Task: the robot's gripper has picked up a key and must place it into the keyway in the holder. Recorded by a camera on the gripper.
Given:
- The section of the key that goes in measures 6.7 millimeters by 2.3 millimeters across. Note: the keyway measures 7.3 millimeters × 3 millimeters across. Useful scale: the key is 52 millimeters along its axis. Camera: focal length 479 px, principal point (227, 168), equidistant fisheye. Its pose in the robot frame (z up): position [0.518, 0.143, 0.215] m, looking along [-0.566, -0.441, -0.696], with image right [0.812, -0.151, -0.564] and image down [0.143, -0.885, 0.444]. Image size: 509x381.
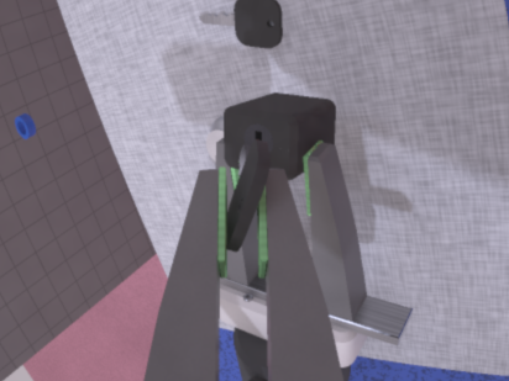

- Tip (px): (244, 150)
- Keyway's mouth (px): (258, 140)
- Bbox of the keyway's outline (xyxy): [255, 130, 261, 150]
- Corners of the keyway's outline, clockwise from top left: (255, 130), (261, 131), (261, 150), (255, 149)
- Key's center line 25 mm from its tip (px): (245, 176)
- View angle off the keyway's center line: 36 degrees
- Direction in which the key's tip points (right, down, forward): [0.02, -0.35, 0.94]
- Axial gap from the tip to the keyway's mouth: 11.7 mm
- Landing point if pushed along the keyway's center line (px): (262, 142)
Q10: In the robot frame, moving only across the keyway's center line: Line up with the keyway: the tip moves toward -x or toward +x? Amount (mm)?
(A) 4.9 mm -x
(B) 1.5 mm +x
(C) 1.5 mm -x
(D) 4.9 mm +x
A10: C
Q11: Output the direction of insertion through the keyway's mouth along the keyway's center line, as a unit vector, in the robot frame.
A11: [0.00, -0.17, -0.99]
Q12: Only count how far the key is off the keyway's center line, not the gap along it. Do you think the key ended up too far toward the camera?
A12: Yes
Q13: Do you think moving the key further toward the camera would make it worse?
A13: Yes
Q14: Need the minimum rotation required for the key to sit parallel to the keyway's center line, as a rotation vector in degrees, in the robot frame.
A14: [-2, -34, 6]
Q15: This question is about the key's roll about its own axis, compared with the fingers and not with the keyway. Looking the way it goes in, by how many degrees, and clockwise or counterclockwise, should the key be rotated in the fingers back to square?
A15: It should be rotated 20° counterclockwise back to square.
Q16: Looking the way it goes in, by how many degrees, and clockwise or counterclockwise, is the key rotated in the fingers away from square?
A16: It's rotated 20° clockwise away from square.
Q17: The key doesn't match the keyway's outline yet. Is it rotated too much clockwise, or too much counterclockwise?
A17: It's rotated too much clockwise.
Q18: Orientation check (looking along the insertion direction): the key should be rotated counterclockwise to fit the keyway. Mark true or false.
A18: True
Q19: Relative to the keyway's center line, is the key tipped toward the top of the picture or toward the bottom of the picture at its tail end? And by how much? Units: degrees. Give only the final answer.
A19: 17 degrees down
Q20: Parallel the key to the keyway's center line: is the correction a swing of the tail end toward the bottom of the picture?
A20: No
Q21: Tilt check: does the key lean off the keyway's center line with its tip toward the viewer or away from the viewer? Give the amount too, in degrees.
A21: 30 degrees away
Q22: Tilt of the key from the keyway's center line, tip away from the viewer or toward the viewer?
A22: Away
